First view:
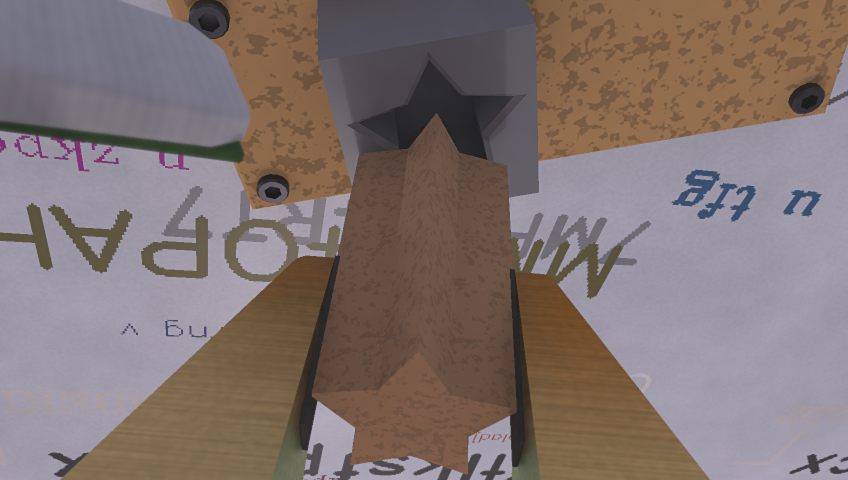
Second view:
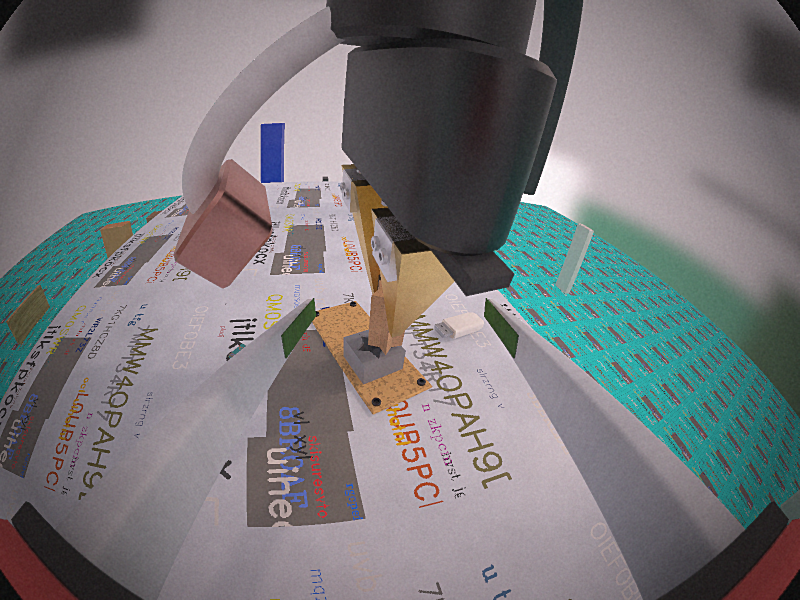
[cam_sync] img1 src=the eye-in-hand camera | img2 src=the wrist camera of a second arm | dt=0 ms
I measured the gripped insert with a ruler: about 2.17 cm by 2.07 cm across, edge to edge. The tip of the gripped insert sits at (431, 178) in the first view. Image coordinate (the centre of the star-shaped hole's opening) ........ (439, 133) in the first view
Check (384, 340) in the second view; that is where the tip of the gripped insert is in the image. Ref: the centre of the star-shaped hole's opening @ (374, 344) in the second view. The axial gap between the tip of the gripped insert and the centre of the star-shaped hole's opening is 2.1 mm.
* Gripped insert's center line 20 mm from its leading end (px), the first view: (424, 270)
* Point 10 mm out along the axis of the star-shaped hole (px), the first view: (448, 178)
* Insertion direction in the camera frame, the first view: [-0.11, -0.71, 0.70]
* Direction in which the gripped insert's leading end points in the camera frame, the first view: [0.05, -0.66, 0.75]
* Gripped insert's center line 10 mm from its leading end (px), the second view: (386, 330)
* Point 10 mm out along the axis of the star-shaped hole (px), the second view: (375, 332)
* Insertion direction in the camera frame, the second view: [-0.12, 0.83, 0.55]
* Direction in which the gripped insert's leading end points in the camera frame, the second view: [-0.12, 0.72, 0.69]
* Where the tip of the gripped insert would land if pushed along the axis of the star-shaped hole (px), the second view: (384, 343)
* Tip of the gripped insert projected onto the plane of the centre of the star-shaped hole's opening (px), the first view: (430, 169)
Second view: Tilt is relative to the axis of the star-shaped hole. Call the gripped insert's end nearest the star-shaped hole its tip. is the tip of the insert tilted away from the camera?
yes
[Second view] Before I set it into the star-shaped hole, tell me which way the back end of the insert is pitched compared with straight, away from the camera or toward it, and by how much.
Toward the camera by 10°
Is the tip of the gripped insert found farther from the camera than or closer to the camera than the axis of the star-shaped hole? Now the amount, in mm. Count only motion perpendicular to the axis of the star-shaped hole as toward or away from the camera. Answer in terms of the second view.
2 mm farther
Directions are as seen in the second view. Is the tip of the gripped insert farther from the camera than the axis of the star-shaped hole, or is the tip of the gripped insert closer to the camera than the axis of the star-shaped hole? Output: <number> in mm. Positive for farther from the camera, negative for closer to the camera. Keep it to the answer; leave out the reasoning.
2
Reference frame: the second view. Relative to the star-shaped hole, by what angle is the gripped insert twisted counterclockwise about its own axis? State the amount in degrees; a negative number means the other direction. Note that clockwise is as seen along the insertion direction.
-11
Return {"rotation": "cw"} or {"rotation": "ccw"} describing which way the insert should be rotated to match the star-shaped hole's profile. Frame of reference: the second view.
{"rotation": "ccw"}
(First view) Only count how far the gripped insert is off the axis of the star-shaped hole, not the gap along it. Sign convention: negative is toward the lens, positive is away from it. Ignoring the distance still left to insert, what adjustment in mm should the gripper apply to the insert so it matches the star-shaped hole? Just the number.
-6
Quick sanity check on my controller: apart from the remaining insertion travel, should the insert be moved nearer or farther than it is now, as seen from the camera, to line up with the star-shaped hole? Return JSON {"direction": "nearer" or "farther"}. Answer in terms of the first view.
{"direction": "nearer"}
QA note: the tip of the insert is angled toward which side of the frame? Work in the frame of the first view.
Right
